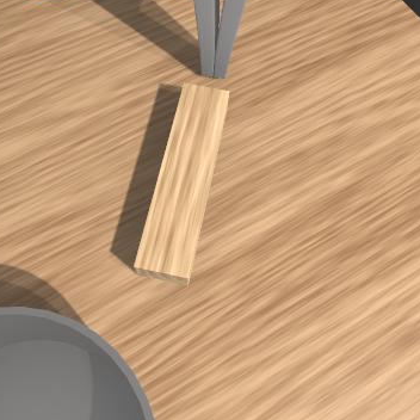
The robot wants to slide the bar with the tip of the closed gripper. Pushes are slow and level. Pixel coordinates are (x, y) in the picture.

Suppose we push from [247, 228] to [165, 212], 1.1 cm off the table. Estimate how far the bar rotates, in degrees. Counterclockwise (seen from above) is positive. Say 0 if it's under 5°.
-27

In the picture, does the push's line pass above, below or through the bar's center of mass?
Below it

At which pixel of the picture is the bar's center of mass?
[185, 179]
